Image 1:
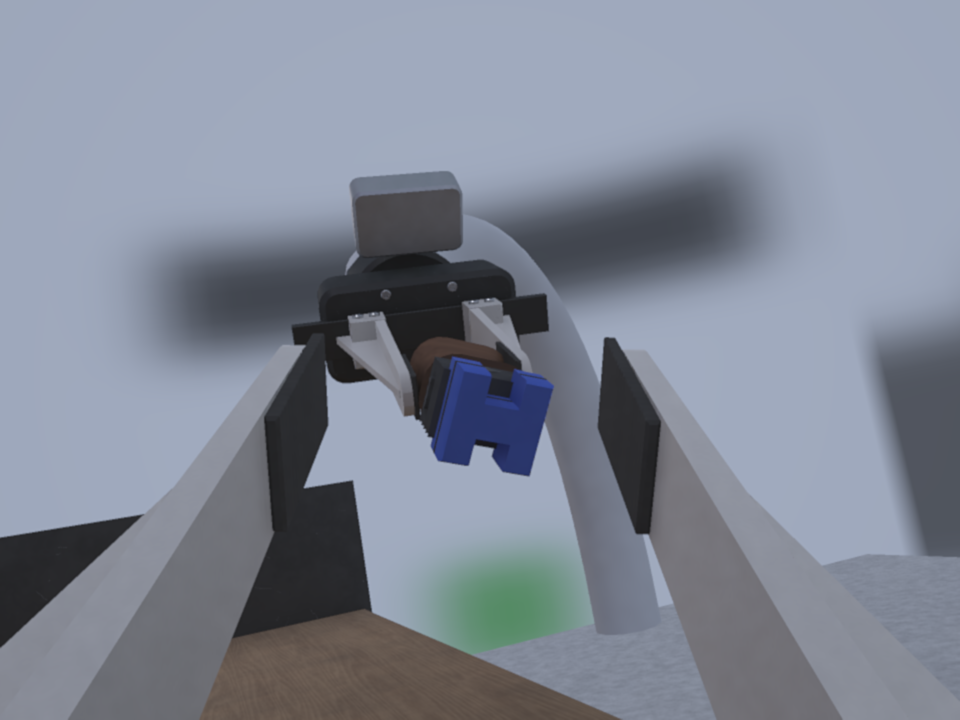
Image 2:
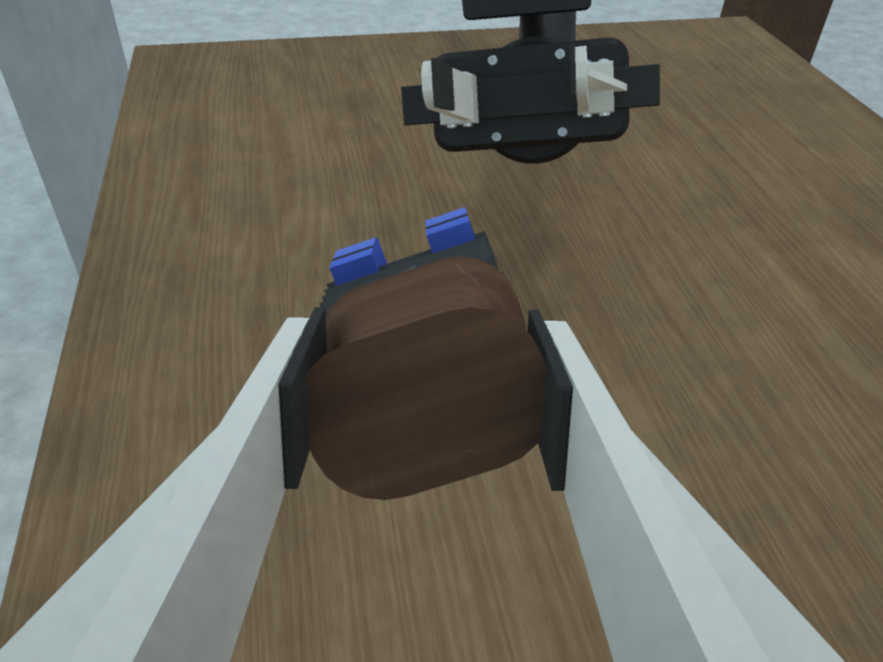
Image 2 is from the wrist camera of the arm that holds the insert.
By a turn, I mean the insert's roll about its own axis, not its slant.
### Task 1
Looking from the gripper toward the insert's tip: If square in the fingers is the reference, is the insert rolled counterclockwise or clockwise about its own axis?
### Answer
counterclockwise
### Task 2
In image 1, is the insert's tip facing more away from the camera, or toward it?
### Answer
toward
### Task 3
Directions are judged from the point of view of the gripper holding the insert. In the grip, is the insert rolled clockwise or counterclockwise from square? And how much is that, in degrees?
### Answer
counterclockwise, 20°
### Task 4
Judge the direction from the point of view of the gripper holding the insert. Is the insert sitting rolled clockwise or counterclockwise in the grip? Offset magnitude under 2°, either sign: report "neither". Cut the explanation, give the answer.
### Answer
counterclockwise
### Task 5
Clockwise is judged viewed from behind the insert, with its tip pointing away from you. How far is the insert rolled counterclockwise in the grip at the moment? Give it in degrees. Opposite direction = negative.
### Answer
20
